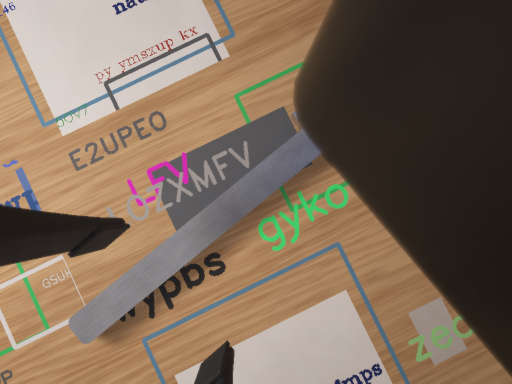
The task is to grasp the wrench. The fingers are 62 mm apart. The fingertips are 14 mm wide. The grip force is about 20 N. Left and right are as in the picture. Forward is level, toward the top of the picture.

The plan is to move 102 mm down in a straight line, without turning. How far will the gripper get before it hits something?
All the way
